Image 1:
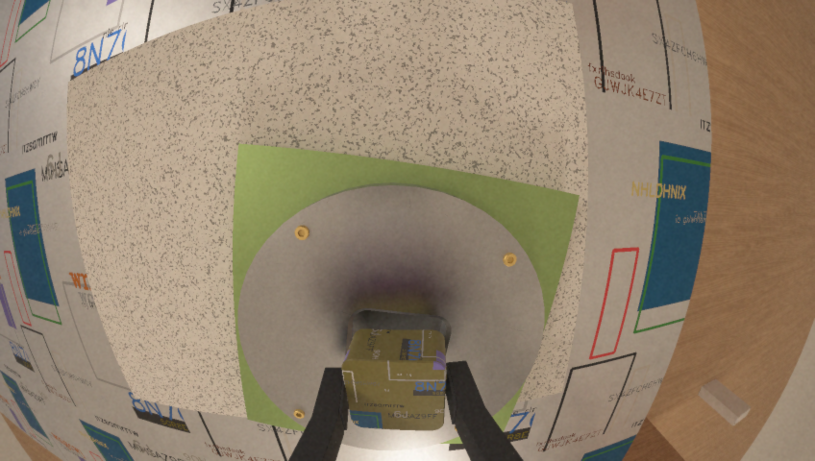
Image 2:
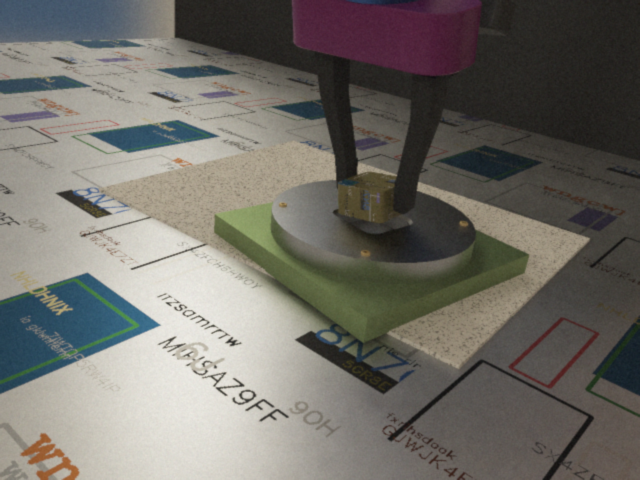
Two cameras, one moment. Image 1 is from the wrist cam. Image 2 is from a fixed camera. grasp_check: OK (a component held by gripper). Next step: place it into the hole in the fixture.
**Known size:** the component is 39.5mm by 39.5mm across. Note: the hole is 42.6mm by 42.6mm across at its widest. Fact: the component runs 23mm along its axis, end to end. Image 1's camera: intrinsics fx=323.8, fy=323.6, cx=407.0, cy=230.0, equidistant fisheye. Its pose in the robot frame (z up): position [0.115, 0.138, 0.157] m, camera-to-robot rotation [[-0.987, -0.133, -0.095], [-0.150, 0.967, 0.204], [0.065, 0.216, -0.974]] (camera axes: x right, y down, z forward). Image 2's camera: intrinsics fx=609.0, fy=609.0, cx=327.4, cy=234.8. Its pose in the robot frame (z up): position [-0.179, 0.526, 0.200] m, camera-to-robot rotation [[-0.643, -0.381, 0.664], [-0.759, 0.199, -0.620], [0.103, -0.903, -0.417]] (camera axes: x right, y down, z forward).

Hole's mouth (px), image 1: (396, 355)
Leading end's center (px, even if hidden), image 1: (399, 365)
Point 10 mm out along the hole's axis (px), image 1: (396, 368)
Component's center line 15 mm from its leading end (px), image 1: (396, 387)
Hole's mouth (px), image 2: (372, 217)
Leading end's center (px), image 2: (373, 211)
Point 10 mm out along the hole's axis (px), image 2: (374, 204)
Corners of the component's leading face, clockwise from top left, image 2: (336, 213), (367, 199), (411, 209), (380, 224)
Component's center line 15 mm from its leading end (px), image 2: (374, 191)
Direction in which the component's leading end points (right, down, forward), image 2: [0.02, 0.93, 0.36]
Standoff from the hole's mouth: 5 mm
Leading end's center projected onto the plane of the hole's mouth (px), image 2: (372, 218)
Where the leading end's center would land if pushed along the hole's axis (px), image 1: (399, 358)
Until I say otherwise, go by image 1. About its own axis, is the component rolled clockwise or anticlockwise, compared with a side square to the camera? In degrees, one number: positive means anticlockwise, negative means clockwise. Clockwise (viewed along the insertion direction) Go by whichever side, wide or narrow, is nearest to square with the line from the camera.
9
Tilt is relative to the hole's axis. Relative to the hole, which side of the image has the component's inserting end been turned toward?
Right
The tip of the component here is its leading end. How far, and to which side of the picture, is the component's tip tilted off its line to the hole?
8° to the right
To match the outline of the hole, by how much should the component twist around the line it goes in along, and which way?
Clockwise, 10°.
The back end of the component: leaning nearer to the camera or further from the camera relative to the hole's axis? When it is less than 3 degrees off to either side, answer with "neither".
neither
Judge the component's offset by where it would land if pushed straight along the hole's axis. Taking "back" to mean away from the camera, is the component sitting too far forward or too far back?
too far back
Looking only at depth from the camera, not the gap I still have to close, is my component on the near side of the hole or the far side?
It's on the far side.
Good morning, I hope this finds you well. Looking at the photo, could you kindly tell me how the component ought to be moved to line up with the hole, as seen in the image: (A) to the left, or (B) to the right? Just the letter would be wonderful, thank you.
A
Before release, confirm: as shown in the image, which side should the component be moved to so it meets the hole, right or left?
Left
